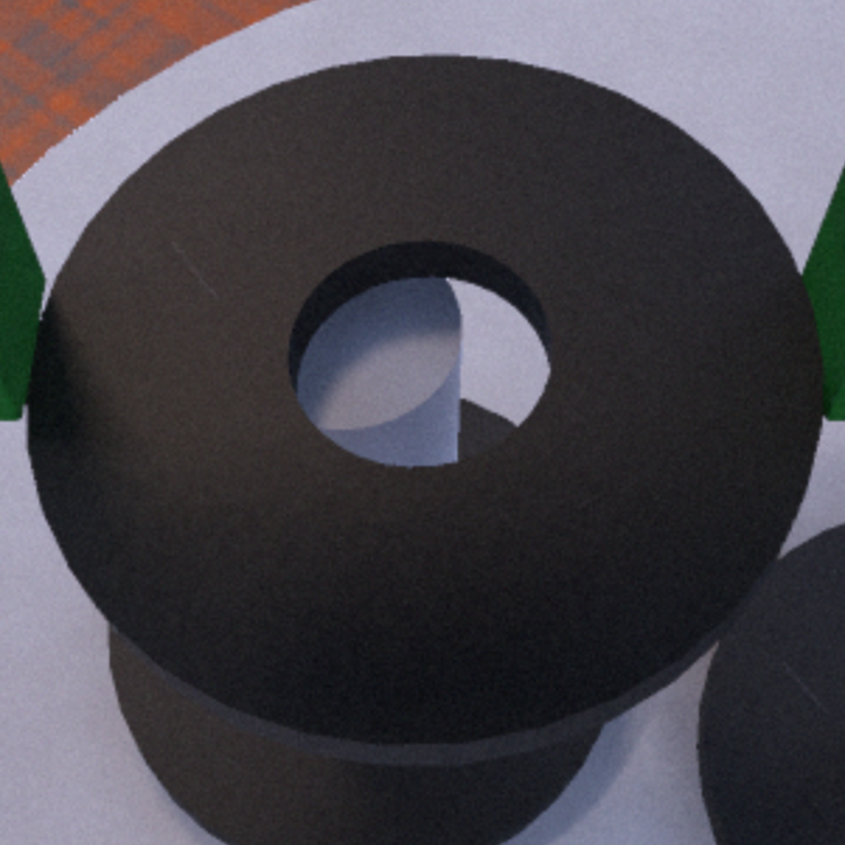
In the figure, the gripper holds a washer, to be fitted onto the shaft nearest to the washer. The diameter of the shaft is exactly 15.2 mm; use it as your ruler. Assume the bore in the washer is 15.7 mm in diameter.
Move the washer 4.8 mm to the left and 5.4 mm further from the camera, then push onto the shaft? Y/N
No. Tilt the washer's top 3° to the right, pivoting on its leading end. Then make that move, and guide it straight on.
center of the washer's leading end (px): x=423, y=382
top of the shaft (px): x=344, y=326
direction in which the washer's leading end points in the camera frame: [0.06, 0.54, 0.84]
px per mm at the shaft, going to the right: 15.5
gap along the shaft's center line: 1.5 mm
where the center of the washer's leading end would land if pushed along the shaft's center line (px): x=423, y=394
